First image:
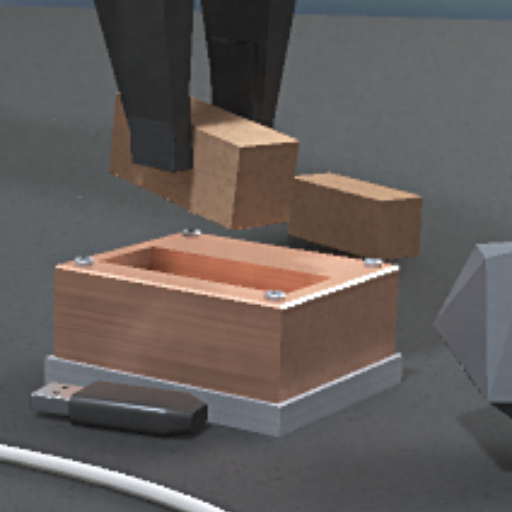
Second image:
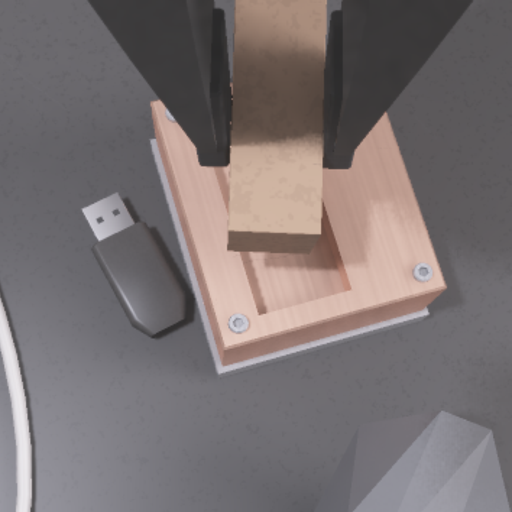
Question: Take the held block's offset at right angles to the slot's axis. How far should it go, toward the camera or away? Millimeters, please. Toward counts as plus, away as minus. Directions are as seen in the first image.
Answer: +3.7 mm
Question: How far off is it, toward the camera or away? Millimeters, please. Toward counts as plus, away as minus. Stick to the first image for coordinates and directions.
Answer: -3.7 mm
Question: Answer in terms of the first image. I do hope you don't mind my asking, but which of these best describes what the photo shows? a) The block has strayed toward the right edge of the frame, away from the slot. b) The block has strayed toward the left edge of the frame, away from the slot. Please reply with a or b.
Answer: b
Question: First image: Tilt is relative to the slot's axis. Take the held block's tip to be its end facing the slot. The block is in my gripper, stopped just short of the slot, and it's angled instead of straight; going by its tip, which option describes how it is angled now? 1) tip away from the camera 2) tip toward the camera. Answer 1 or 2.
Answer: 1
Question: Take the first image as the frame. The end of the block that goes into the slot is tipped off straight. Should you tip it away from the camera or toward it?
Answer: toward
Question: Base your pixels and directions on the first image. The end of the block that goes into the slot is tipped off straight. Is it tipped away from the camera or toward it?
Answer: away
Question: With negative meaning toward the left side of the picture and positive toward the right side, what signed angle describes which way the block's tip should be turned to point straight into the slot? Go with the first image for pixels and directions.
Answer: +4°
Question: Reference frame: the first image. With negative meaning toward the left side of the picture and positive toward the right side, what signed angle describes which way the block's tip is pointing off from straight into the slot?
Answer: -4°
